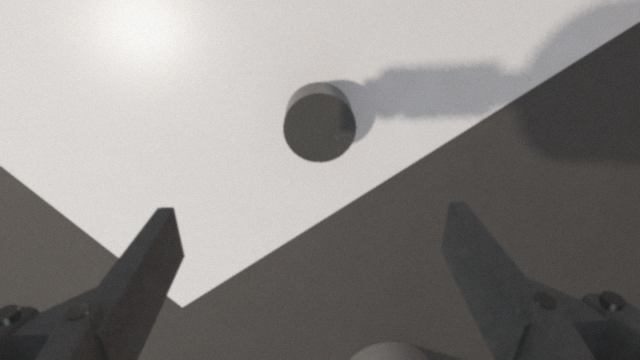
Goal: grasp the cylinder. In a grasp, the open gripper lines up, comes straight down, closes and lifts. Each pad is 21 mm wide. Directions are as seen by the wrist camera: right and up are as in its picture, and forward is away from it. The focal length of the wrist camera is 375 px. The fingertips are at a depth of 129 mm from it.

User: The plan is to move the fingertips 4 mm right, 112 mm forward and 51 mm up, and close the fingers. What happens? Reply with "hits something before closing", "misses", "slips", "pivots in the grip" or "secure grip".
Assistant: secure grip

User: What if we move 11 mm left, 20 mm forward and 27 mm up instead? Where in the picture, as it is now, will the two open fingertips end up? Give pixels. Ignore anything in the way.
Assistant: (170, 156) and (400, 152)
